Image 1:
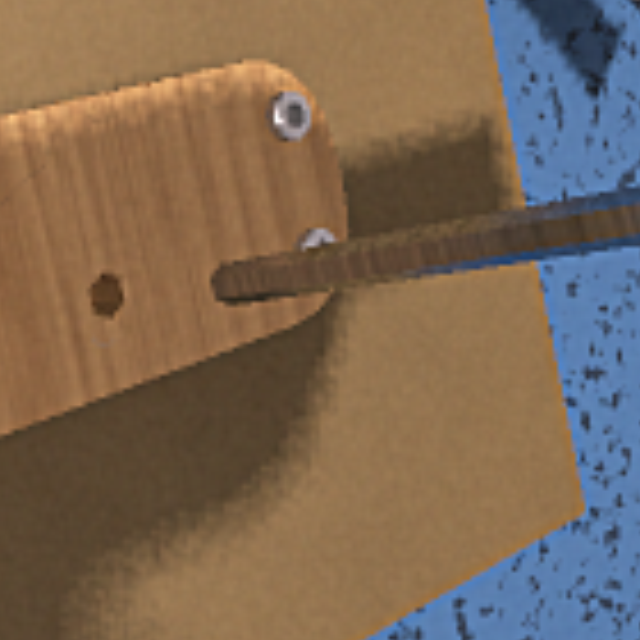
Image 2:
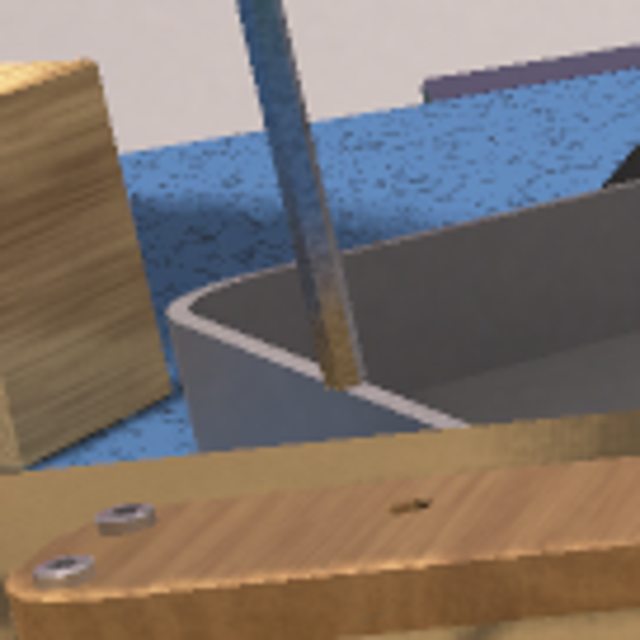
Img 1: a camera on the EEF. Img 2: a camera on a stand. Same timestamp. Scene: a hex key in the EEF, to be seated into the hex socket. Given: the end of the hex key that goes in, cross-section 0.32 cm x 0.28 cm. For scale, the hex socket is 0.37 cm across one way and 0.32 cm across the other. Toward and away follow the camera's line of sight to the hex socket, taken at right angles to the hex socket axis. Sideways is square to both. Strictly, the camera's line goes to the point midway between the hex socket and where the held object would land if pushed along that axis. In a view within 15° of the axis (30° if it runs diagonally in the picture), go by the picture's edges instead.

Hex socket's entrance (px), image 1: (109, 295)
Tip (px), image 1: (224, 285)
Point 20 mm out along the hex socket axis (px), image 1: (288, 293)
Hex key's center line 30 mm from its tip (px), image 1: (556, 229)
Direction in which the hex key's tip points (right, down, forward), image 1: [-0.51, 0.17, 0.84]
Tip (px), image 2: (346, 383)
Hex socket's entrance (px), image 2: (407, 506)
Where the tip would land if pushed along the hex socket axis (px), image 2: (372, 509)
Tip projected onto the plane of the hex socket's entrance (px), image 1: (135, 287)
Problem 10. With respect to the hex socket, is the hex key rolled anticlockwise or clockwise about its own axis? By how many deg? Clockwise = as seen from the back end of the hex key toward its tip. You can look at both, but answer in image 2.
Hard to tell from this view: somewhere between 20° clockwise and 9° anticlockwise. A closer look or another angle would help.
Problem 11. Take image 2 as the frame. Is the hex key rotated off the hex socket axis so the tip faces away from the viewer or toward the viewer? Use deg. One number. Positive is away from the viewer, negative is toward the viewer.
6
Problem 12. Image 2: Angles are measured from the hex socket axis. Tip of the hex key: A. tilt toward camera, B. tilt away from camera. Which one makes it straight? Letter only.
A
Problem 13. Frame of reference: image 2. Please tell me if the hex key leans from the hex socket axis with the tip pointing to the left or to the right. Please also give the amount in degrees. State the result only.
Right, 1°
